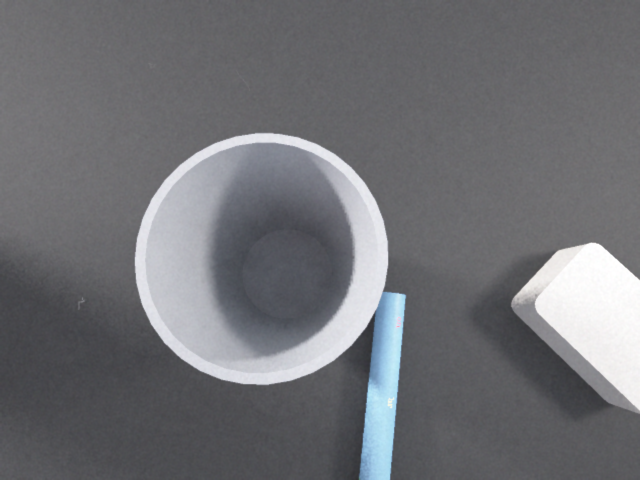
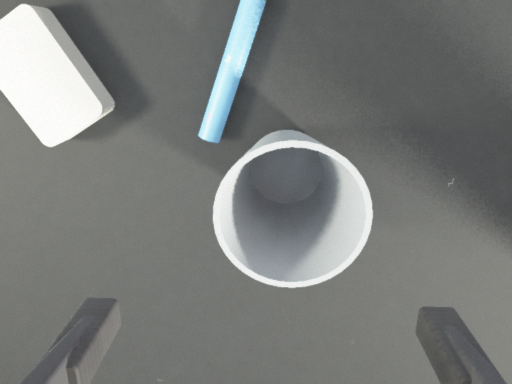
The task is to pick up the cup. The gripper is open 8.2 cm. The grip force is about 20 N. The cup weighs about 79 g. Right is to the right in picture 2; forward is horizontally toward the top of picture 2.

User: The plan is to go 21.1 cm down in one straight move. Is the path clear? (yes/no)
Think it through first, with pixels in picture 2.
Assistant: Path of the gripper's tip: (266, 316) to (269, 145)
Height above the table: 21.0 cm to -0.1 cm
After 11.4 cm, a finger hits the cup at (362, 195).
Answer: no
